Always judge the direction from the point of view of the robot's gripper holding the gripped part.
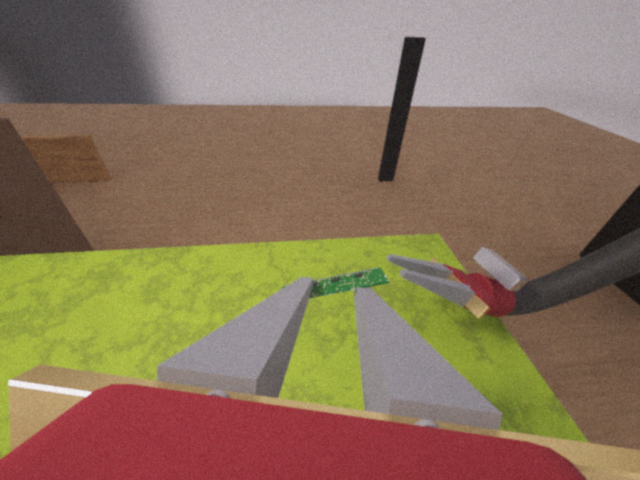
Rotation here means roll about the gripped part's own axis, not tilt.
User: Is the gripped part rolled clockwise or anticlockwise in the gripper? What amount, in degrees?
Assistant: anticlockwise, 18°
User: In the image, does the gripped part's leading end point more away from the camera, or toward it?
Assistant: away
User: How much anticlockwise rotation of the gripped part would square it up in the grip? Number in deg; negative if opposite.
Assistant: -18
